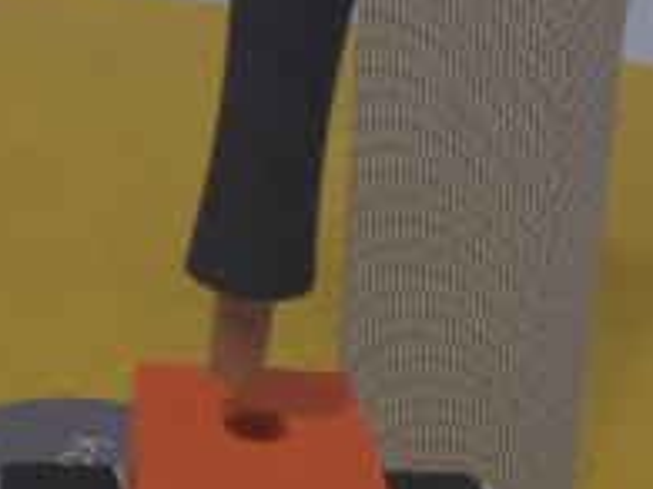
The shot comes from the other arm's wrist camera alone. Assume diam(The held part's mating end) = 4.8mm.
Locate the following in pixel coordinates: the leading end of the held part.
x=233, y=374

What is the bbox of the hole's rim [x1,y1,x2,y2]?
[225, 410, 290, 440]

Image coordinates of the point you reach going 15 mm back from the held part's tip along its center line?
x=260, y=203

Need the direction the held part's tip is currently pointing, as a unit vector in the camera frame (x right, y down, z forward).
[-0.09, 0.93, 0.35]

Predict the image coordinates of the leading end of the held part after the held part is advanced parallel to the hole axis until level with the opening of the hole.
x=229, y=418

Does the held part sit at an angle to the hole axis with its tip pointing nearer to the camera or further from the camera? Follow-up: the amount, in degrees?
further, 1 degree

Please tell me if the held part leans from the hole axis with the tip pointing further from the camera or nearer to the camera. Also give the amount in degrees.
further, 1 degree

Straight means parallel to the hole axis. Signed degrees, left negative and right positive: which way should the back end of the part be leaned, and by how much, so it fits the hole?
-3°

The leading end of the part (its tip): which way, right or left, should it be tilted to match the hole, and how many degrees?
Right, 3°

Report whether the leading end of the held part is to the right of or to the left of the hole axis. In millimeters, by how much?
left, 2.3 mm
